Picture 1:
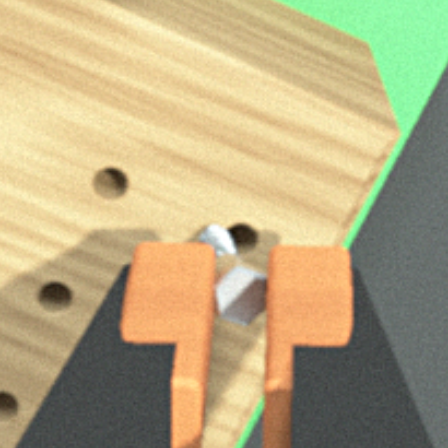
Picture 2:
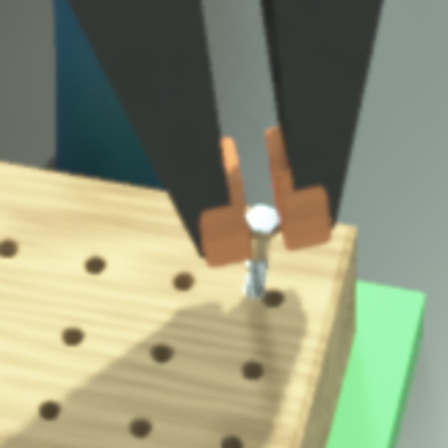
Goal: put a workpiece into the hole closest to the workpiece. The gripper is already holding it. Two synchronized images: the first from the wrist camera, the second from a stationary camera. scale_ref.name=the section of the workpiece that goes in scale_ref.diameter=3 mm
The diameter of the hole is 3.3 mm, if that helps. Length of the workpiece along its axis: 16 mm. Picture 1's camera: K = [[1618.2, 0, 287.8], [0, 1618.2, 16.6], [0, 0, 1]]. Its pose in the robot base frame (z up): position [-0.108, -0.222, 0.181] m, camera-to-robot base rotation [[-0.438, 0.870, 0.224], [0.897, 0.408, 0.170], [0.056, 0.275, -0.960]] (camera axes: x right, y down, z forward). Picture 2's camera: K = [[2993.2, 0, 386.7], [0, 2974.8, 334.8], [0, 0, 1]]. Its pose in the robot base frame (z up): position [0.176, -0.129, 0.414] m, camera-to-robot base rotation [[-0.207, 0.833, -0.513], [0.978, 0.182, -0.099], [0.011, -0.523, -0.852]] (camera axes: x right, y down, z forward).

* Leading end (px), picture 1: [214, 240]
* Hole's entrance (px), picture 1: [240, 240]
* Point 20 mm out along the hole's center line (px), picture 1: [247, 337]
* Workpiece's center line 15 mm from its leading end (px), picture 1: [239, 292]
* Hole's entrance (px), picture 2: [272, 297]
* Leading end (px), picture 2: [254, 291]
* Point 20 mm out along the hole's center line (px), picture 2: [269, 223]
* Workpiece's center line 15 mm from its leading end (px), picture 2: [262, 224]
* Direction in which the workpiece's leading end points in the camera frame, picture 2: [-0.11, 0.64, 0.76]
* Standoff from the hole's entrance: 1.6 mm
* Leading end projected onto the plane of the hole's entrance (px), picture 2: [255, 297]
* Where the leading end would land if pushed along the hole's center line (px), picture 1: [214, 234]
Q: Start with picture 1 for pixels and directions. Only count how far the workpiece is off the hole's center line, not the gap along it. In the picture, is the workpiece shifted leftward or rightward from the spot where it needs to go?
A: It's shifted leftward.
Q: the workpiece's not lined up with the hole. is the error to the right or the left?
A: to the left
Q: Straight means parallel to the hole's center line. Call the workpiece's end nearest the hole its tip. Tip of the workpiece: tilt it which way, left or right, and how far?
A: 7.9° to the right
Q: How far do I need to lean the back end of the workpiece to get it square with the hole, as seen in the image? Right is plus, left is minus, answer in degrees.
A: -7.9°
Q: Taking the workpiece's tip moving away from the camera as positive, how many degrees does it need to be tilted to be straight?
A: -6.4°
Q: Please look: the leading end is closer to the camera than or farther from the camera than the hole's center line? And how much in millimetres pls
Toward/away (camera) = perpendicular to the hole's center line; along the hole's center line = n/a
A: Closer, 0.8 mm
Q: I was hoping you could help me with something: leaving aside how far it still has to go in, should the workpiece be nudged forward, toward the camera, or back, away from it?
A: back
